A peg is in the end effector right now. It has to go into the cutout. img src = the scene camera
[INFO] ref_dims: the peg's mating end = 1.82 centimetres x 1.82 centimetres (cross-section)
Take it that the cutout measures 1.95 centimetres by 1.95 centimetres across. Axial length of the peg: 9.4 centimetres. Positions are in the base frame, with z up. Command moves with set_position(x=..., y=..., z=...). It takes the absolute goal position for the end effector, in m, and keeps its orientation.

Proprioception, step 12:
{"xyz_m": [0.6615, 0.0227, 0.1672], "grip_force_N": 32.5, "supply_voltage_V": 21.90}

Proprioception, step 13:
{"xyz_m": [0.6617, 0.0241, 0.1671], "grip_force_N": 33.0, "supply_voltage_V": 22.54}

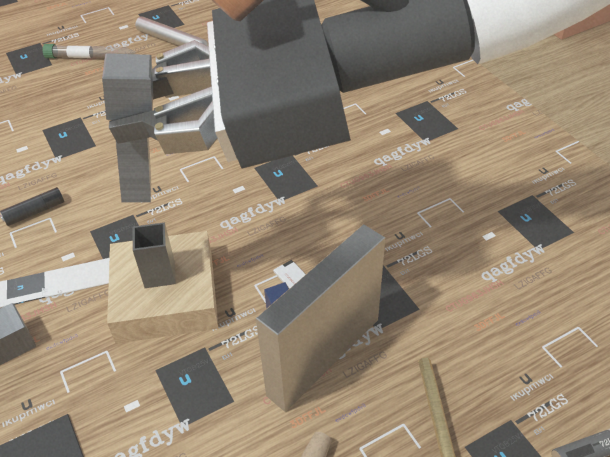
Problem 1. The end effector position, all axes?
[0.6617, 0.0241, 0.1671]
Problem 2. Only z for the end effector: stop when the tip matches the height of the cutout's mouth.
set_position(x=0.6617, y=0.0241, z=0.1259)
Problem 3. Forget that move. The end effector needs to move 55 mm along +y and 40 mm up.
set_position(x=0.6617, y=0.0791, z=0.2071)
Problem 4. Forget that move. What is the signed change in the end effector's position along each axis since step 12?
[0.0002, 0.0014, -0.0001]
